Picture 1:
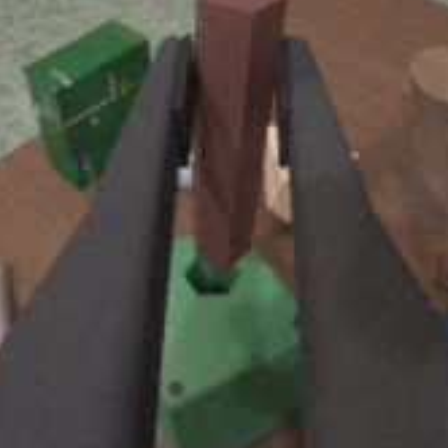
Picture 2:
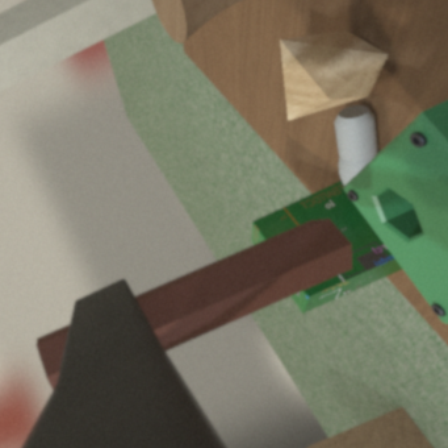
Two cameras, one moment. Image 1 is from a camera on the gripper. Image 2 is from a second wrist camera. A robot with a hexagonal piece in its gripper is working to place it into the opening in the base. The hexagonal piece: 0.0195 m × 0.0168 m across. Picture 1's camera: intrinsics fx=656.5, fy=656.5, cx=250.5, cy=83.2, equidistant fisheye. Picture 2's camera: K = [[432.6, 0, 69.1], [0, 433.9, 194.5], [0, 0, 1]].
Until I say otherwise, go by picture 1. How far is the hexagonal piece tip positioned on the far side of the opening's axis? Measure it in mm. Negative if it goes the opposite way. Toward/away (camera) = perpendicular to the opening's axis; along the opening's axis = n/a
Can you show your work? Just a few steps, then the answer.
Picture 1: tip at (220, 242), opening at (212, 273)
Picture 2: tip at (331, 243), opening at (396, 214)
Let g be the gap along the axis, d the offset away from picture 1's camera, and s the offset to the right in picture 1
s ≈ 3.4 mm
In picture 1 it looks 9.5 mm out along the axis: 0.58 g + 0.81 d - 0.01 s = 9.5
In picture 2 it looks 19.7 mm out along the axis: 0.88 g + 0.44 d - 0.19 s = 19.7
Solving: g = 26.8 mm, d = -7.5 mm
Final answer: -7.5

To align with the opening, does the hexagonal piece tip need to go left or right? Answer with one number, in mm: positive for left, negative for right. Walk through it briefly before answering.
Tip at (220, 242), opening at (212, 273)
Gap along the axis ≈ 26.9 mm
Pushed straight in, it lands at (223, 289)
Its miss has a component of 9.7 px right
Scale that way ≈ 2.87 px/mm
Offset = 9.7 / 2.87 = 3.4 mm
Final answer: 3.4

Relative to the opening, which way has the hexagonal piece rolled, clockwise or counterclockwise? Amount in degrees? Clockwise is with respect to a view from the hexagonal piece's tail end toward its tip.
clockwise, 18°

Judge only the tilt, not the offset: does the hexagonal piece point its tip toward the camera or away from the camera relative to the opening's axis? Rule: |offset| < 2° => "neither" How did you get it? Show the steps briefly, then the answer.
If it were straight, the hexagonal piece would be seen about 38° from end-on
It's seen about 31° from end-on
Its tail end leans 38 - 31 = 7° toward the camera, so its tip points away from the camera
Final answer: away

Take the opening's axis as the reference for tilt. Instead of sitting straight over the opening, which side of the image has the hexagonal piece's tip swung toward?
Left

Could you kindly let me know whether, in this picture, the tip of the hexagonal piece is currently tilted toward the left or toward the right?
The tip is tilted toward the left.

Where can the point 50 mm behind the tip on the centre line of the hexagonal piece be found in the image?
(228, 141)

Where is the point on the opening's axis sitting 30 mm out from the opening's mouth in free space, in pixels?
(208, 218)

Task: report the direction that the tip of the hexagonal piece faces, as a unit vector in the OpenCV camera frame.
[-0.08, 0.70, 0.71]

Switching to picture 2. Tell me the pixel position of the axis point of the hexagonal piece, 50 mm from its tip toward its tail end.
(192, 303)

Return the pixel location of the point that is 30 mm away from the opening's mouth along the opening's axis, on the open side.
(313, 251)

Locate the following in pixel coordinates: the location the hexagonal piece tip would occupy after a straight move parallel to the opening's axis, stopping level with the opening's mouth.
(409, 207)
